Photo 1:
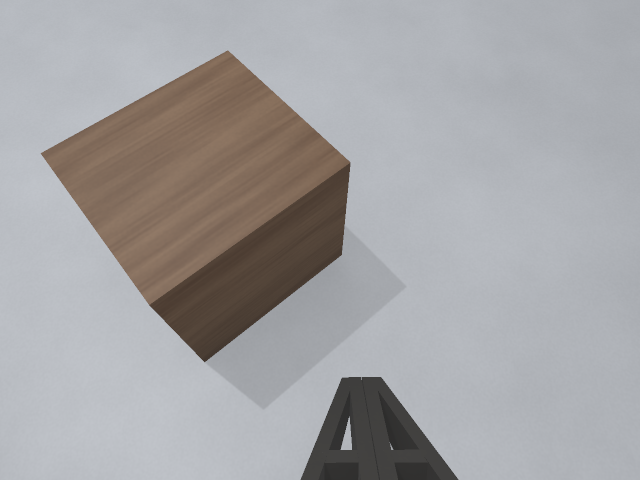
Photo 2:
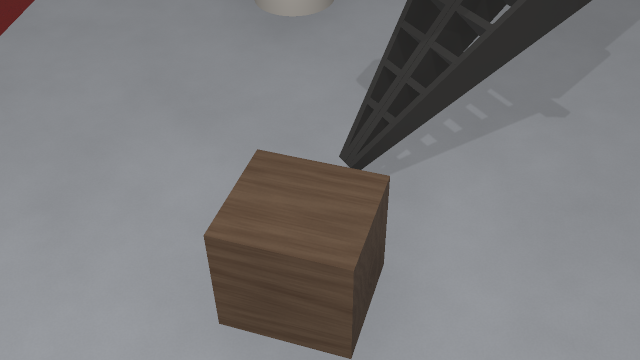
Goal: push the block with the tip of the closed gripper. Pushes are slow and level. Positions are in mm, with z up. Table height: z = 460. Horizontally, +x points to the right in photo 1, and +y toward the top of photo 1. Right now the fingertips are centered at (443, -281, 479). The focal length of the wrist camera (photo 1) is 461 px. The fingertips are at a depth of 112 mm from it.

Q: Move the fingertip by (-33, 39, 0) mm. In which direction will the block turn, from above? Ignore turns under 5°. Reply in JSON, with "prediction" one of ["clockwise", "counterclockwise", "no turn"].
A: {"prediction": "no turn"}

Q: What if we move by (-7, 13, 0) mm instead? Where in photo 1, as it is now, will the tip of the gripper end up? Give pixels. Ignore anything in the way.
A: (332, 333)

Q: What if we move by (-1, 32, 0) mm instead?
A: (352, 266)

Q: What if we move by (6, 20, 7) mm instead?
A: (384, 298)

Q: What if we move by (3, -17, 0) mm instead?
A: (378, 465)
